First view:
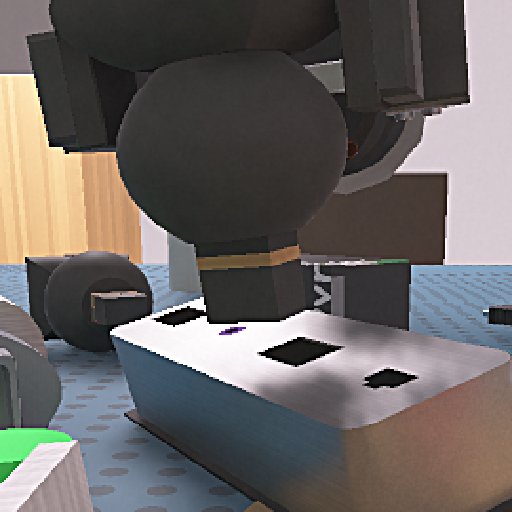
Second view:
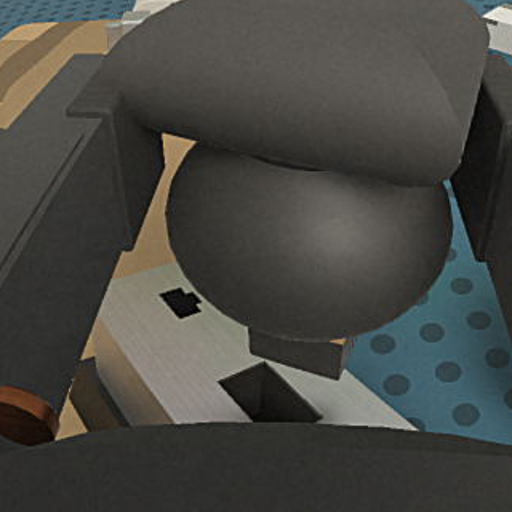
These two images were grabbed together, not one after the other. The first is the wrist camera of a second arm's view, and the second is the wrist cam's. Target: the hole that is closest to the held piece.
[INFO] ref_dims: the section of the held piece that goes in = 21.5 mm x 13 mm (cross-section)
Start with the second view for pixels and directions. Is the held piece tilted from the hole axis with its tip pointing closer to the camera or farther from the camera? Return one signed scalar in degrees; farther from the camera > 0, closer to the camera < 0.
6
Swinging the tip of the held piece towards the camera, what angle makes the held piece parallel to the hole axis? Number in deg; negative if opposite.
6
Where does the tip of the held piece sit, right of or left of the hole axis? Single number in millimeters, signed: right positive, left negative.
6.3
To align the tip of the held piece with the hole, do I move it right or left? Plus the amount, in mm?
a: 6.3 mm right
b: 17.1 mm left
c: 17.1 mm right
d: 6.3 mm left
d
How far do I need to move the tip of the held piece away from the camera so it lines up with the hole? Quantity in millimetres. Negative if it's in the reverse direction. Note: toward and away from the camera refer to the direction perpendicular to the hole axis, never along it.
-6.6
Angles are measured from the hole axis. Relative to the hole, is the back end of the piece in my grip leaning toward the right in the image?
No
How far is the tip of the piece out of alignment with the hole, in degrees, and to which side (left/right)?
5 degrees, right
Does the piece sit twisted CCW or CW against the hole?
It sits twisted 30° CCW.
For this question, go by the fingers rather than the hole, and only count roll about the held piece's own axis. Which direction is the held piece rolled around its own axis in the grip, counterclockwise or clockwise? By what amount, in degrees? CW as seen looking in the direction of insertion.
20° clockwise
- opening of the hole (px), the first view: [298, 350]
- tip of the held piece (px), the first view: [257, 317]
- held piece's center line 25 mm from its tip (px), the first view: [241, 214]
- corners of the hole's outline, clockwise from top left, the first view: [257, 353], [299, 336], [341, 348], [296, 366]
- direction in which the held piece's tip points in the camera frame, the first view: [0.12, 0.94, 0.33]
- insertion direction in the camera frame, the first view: [0.23, 0.89, 0.40]
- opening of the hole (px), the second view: [269, 400]
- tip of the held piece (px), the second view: [303, 349]
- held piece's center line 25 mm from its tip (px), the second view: [306, 271]
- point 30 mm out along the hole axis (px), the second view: [280, 306]
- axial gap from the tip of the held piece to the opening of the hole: 12.2 mm
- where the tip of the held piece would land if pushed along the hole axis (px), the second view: [298, 383]
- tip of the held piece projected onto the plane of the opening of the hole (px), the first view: [269, 363]
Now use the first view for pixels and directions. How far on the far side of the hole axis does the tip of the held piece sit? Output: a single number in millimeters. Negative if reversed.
-4.2
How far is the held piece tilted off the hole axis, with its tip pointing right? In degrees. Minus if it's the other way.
-6
